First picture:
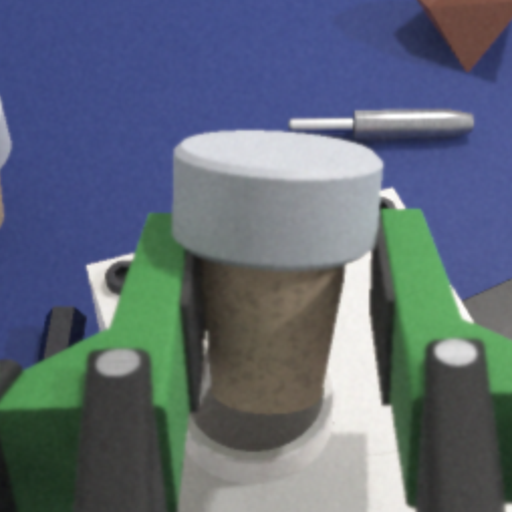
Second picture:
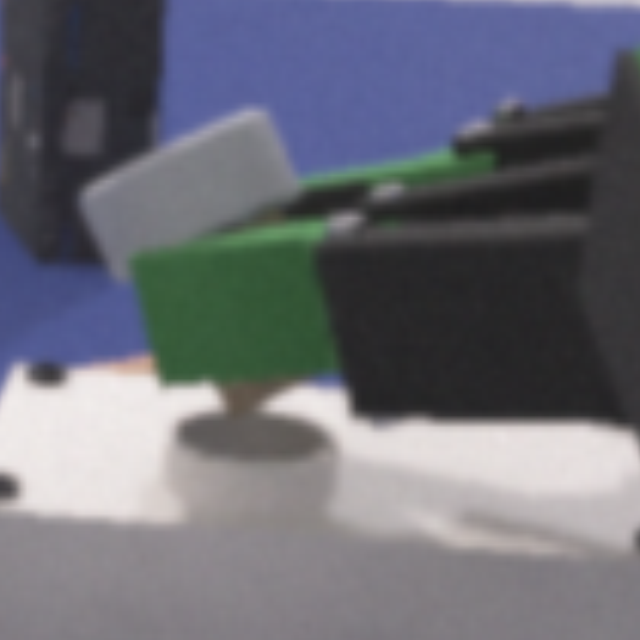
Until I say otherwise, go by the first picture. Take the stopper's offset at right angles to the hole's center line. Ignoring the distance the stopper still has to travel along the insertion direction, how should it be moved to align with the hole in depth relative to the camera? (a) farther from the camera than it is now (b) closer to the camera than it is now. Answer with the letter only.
a
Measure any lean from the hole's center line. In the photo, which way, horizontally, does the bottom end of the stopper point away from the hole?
Left
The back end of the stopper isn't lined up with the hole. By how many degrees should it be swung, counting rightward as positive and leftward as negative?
-2.5°
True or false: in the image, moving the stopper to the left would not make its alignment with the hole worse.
True
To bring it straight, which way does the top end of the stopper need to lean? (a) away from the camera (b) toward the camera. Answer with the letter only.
b
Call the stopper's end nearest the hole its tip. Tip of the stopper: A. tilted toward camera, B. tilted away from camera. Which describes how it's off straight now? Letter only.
A
